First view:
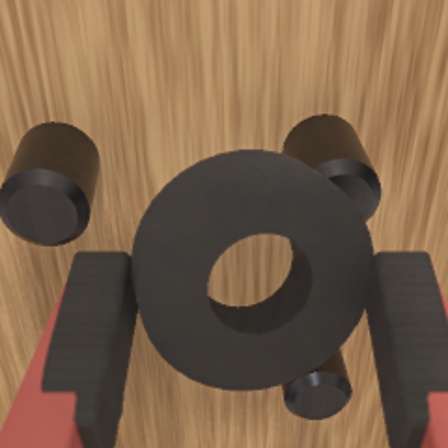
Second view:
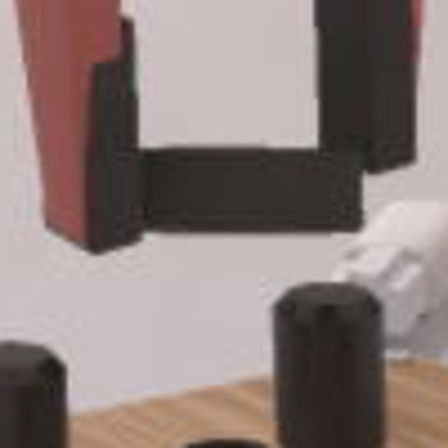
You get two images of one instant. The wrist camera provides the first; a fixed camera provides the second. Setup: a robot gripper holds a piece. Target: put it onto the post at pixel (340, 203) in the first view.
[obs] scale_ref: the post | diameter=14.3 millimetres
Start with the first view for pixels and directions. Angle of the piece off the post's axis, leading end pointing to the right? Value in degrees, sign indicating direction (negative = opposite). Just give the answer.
-13.2
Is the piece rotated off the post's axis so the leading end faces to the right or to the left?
left
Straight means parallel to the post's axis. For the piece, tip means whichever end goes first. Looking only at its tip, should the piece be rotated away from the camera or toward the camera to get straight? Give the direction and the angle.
Toward the camera, 10.7°
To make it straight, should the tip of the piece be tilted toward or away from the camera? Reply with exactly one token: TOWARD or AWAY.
TOWARD
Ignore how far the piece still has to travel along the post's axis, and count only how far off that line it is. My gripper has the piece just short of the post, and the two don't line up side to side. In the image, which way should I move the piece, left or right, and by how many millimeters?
Right, 17 mm
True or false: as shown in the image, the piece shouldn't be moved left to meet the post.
True
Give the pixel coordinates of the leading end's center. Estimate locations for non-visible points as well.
(244, 261)
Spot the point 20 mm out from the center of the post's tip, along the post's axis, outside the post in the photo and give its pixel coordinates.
(368, 278)
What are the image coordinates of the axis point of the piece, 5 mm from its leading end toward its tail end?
(253, 274)
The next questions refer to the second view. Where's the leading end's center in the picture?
(228, 229)
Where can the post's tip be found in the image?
(327, 292)
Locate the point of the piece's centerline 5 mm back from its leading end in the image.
(227, 188)
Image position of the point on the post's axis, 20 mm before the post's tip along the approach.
(323, 137)
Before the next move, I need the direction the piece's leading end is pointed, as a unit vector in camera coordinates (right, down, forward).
[-0.01, 0.97, -0.25]
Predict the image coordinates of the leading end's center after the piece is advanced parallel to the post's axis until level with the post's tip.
(230, 317)
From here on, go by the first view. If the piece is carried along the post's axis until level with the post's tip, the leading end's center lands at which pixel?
(239, 221)
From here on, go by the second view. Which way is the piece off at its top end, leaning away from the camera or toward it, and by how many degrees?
Away from the camera, 16.9°
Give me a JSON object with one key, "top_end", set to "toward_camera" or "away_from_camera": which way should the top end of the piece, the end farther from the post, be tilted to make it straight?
{"top_end": "toward_camera"}
